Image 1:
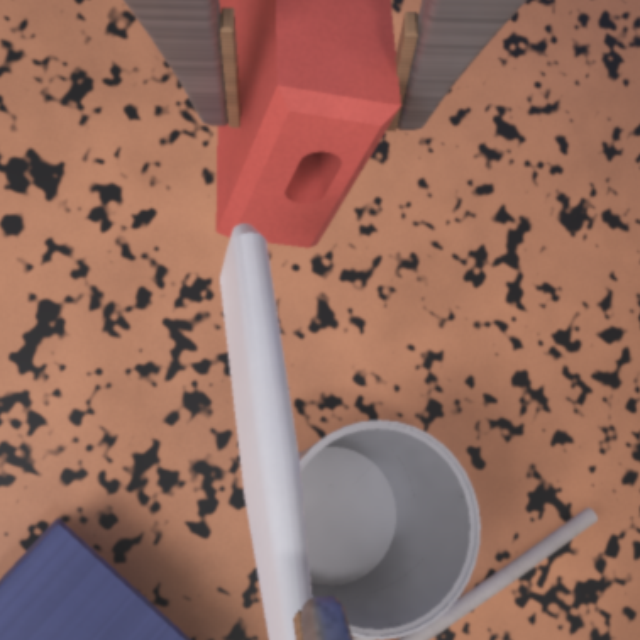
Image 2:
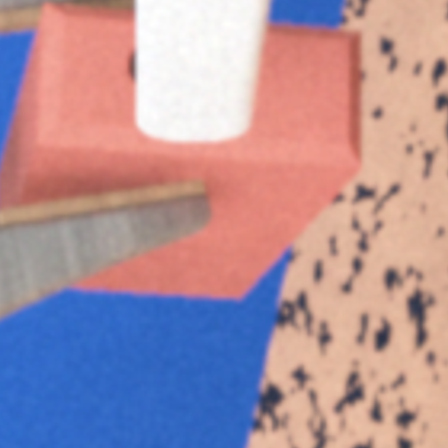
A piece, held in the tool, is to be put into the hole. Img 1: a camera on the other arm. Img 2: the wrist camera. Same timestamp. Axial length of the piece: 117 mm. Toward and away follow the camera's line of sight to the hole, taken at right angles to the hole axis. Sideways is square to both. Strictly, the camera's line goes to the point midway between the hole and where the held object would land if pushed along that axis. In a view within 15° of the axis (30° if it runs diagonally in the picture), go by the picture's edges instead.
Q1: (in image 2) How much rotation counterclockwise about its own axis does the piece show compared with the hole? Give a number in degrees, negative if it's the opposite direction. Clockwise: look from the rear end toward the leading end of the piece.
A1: 1

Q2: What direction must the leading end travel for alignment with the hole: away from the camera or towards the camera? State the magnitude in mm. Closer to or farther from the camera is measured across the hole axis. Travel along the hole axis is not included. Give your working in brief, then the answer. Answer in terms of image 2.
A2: Image 2: leading end at (193, 128), hole at (185, 69)
Image 1: leading end at (240, 240), hole at (312, 178)
Let g be the gap along the axis, d the offset away from image 2's camera, and s the offset to the right in image 2
s ≈ 4.4 mm
In image 2 it looks -5.8 mm out along the axis: 0.37 g + 0.93 d - 0.02 s = -5.8
In image 1 it looks 8.9 mm out along the axis: 0.83 g + 0.39 d + 0.4 s = 8.9
Solving: g = 14.1 mm, d = -11.8 mm
=> Away, 11.8 mm
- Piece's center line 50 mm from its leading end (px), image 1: (281, 557)
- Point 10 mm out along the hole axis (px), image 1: (314, 231)
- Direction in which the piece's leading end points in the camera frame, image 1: [-0.14, -0.81, 0.57]
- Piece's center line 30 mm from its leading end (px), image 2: (201, 23)
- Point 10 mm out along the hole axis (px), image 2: (199, 43)
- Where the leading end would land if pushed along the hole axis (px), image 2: (174, 160)
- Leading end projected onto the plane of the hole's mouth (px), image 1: (240, 164)
